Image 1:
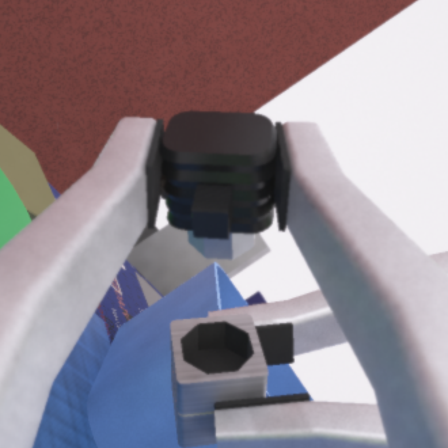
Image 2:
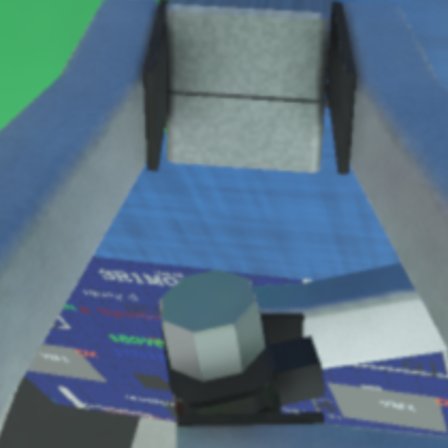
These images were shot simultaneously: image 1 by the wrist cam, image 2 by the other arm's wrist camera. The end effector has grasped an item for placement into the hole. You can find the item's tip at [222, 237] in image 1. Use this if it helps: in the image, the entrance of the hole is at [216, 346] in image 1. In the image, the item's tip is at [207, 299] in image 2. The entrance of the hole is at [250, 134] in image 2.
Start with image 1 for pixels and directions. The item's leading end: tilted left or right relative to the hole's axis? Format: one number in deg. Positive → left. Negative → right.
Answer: -3

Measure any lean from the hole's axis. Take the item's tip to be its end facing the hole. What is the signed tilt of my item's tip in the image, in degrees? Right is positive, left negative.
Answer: 3°

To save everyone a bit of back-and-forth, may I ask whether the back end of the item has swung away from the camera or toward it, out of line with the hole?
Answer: Toward

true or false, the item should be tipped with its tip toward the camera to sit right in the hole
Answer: true

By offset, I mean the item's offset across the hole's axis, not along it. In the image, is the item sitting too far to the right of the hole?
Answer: Yes

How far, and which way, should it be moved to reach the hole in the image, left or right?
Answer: 1 mm left

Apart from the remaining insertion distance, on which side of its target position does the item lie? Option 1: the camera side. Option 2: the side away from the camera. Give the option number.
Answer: 2
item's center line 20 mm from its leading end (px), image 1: [220, 172]
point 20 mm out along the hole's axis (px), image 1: [218, 285]
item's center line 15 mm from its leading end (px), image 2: [220, 368]
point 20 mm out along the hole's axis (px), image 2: [246, 245]
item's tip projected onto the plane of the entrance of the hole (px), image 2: [209, 137]
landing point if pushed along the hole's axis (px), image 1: [219, 329]

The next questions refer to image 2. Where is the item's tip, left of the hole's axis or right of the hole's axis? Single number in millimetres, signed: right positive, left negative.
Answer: -6

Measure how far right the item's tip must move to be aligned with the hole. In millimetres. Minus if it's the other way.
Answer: 6

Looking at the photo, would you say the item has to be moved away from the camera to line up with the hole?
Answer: Yes
